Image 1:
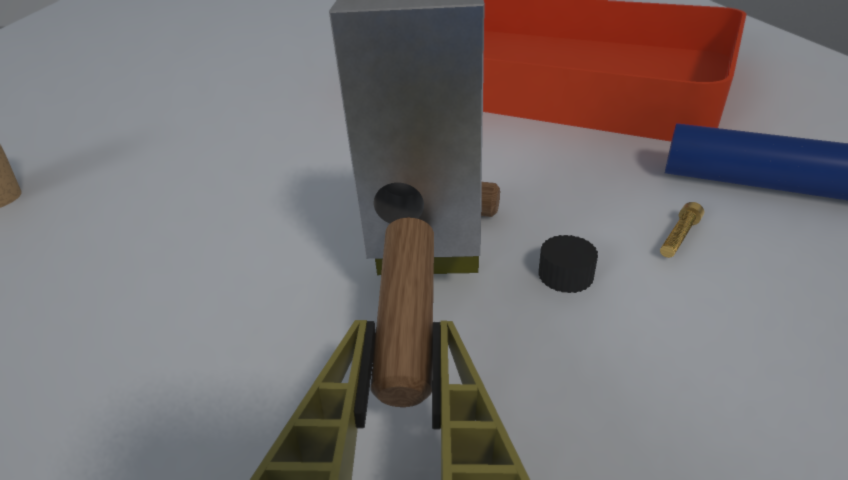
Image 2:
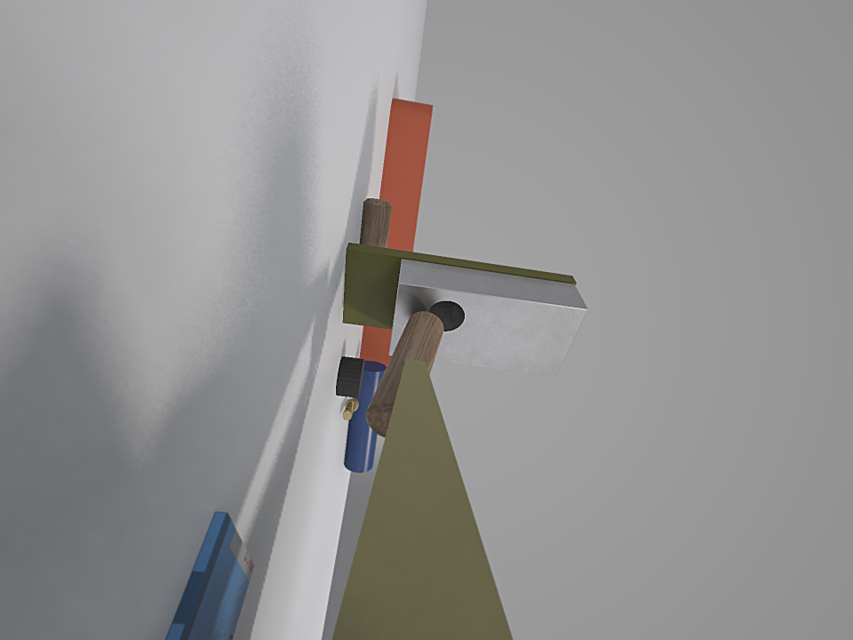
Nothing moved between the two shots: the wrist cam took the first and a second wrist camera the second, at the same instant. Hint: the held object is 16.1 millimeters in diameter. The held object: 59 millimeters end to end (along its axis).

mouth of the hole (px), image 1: (398, 204)
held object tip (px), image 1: (409, 230)
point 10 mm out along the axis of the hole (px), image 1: (396, 221)
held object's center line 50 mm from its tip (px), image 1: (402, 366)
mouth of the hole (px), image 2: (445, 316)
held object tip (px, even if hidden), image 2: (426, 324)
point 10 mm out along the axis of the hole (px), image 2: (446, 330)
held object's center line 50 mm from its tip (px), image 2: (394, 406)
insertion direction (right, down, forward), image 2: [0.01, -0.59, 0.81]
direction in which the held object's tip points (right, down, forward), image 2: [0.21, -0.54, 0.81]
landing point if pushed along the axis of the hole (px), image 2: (426, 319)
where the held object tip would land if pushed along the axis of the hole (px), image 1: (410, 224)
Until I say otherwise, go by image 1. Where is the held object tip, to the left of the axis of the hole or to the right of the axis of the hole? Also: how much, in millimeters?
right, 5 mm
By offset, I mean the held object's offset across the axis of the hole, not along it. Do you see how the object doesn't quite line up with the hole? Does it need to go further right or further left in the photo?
It needs to go further left.
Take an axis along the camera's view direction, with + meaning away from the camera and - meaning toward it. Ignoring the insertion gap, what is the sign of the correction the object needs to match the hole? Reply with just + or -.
-
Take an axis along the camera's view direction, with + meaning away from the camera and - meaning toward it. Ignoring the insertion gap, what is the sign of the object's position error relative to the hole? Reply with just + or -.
+
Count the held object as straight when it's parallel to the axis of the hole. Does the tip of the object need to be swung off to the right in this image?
Yes.
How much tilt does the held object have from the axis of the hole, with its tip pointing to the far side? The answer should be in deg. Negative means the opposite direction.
-12
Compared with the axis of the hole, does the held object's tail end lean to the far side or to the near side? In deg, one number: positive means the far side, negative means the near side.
+12
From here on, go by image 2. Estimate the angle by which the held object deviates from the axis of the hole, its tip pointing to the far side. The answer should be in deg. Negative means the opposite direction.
+3
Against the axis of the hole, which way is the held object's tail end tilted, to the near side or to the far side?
near side
